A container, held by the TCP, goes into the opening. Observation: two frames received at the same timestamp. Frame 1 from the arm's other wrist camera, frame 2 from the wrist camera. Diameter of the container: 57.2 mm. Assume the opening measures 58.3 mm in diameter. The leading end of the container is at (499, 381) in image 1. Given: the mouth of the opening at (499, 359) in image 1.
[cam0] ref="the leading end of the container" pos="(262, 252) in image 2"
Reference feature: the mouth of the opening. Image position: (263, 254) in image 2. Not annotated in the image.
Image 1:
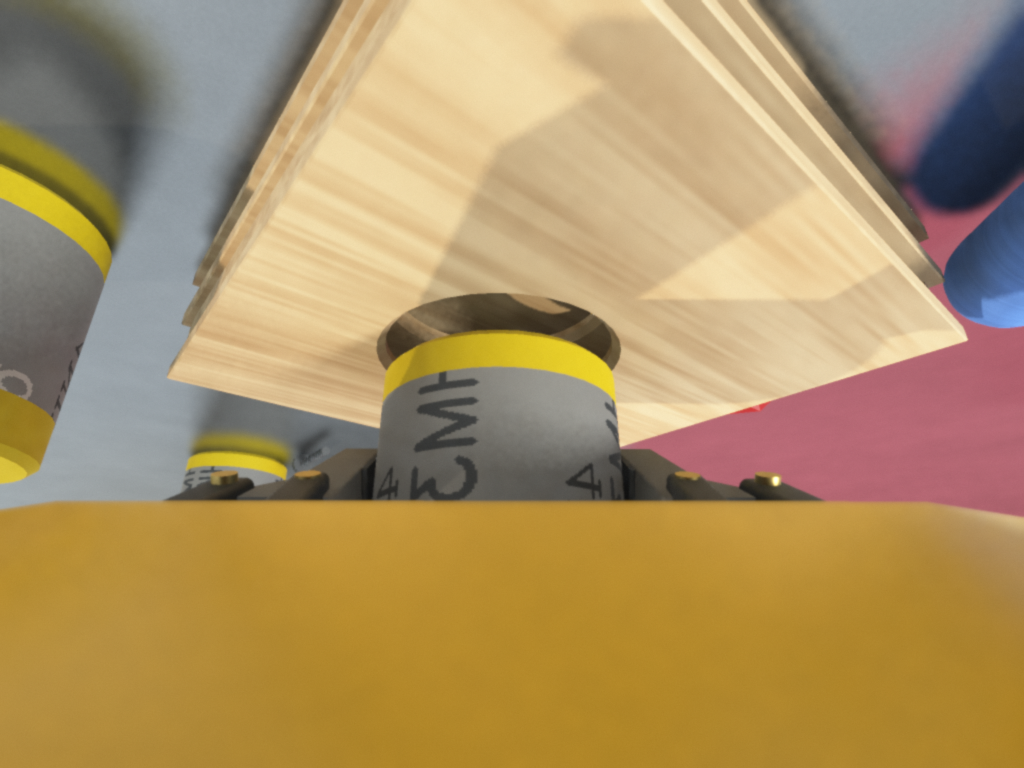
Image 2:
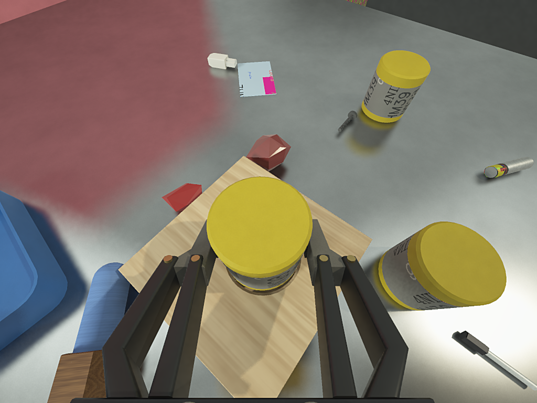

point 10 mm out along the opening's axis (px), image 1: (499, 395)
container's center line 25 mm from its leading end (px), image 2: (261, 242)
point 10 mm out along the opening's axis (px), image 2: (262, 250)
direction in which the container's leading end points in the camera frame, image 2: [0.00, 0.48, 0.88]
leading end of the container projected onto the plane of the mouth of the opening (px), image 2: (262, 254)
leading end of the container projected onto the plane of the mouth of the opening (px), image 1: (499, 359)
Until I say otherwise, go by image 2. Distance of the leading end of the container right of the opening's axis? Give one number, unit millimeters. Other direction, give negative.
-0.2
